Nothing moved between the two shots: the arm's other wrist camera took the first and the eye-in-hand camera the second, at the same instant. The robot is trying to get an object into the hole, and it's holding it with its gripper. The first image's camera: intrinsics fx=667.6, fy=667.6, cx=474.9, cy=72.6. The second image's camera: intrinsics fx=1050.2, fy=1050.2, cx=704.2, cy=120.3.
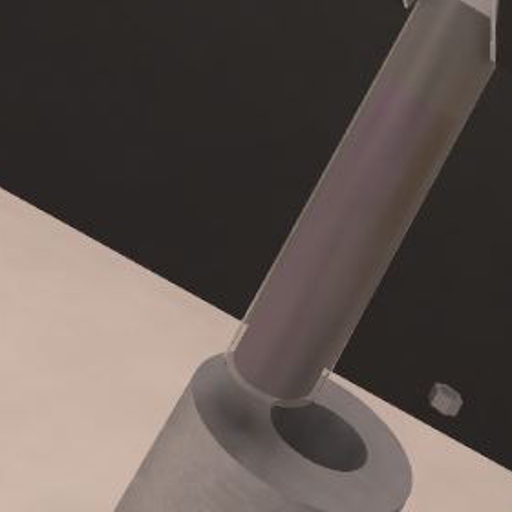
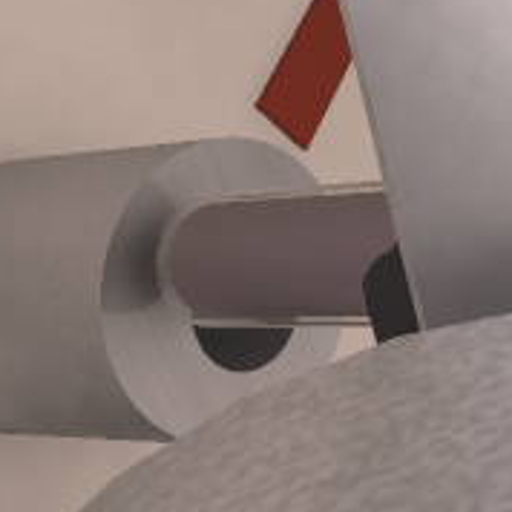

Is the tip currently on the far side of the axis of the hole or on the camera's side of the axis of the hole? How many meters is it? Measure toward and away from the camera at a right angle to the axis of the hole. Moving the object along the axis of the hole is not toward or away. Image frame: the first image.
Camera's side, 0.0057 m

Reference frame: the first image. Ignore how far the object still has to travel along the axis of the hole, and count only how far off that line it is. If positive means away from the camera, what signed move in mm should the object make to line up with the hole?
+5.7 mm

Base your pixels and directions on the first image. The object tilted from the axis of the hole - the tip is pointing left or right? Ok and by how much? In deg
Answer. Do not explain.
Right, 1 deg

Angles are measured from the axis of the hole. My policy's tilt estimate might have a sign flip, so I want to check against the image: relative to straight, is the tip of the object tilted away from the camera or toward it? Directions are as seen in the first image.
The tip is tilted away from the camera.

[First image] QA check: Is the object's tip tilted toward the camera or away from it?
The tip is tilted 2° away from the camera.

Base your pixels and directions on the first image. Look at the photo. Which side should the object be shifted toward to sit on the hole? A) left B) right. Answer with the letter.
B
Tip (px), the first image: (269, 377)
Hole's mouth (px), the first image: (319, 432)
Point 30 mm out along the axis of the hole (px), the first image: (385, 316)
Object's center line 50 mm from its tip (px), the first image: (377, 180)
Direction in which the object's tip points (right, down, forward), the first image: [-0.47, 0.88, -0.06]
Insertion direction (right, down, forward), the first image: [-0.49, 0.87, -0.09]
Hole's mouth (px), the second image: (248, 303)
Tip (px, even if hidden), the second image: (212, 259)
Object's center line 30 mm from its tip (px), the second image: (340, 255)
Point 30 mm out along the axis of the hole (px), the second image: (373, 301)
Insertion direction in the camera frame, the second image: [-0.91, 0.08, 0.40]
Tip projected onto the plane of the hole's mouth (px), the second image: (181, 261)
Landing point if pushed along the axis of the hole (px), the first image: (252, 408)

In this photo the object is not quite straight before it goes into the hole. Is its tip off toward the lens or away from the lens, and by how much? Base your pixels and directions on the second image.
Away from the lens, 2°
